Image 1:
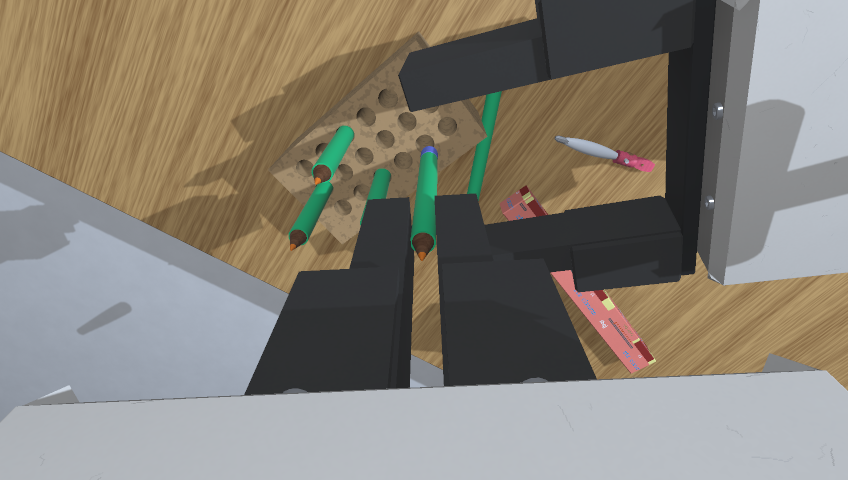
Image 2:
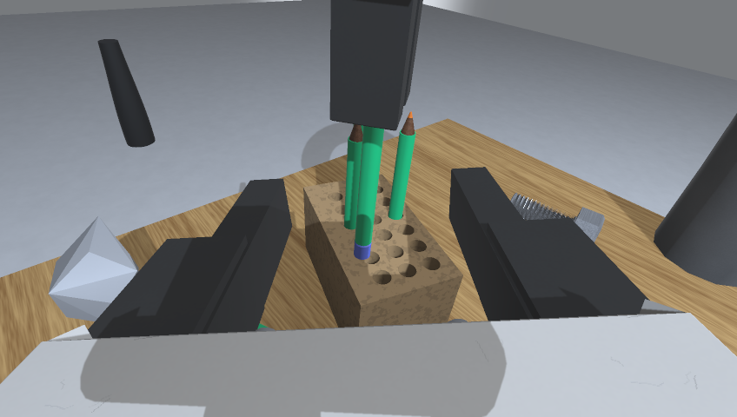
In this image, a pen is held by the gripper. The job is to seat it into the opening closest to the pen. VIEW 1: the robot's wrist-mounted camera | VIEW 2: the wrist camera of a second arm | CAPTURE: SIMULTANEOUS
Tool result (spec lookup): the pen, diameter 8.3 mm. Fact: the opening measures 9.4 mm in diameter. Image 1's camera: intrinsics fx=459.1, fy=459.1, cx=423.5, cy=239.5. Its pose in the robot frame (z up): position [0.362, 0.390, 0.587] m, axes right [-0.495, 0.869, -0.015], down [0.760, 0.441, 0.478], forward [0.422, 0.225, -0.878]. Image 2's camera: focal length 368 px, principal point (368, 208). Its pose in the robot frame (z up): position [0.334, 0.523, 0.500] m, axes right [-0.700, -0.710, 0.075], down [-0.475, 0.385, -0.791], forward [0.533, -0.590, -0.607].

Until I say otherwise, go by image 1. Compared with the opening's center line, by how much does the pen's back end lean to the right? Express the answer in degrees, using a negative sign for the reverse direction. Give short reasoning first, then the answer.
Leading end at (429, 153)
50 mm back along its center line: (426, 193)
If it were straight, that would be at (428, 193)
The difference has a component of 2.2 px to the left
At about 2.51 px/mm, that's 2.2 / 2.51 = 0.9 mm
Its back end leans asin(0.9 / 50) = 1° that way, so its leading end points to the right
Answer: -1
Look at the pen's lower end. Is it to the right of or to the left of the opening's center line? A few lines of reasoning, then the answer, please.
Leading end at (429, 153), opening at (424, 143)
Gap along the axis ≈ 2.2 mm
Pushed straight in, it lands at (429, 152)
Its miss has a component of 4.8 px to the right
Scale that way ≈ 2.02 px/mm
Offset = 4.8 / 2.02 = 2.4 mm
Answer: right
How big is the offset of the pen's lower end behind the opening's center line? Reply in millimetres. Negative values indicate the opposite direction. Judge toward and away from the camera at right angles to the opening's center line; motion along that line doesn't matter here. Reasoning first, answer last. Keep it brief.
Image 1: leading end at (429, 153), opening at (424, 143)
Image 2: leading end at (361, 255), opening at (370, 257)
Let g be the gap along the axis, d the offset away from image 1's camera, and s the offset to the right in image 1
s ≈ 2.4 mm
In image 1 it looks 4.6 mm out along the axis: 0.29 g + 0.96 d - 0.02 s = 4.6
In image 2 it looks 0.6 mm out along the axis: 0.71 g + 0.15 d - 0.69 s = 0.6
Solving: g = 2.3 mm, d = 4.1 mm
Answer: +4.1
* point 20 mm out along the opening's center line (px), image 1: (424, 156)
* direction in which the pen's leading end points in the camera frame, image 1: [0.03, -0.48, 0.88]
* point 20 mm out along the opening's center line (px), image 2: (373, 227)
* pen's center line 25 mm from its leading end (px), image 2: (365, 216)
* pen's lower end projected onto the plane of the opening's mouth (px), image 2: (361, 258)
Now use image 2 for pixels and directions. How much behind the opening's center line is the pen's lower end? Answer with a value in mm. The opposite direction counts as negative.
-1.3
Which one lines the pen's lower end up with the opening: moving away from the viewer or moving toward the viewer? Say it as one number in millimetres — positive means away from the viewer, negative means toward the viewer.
+1.3
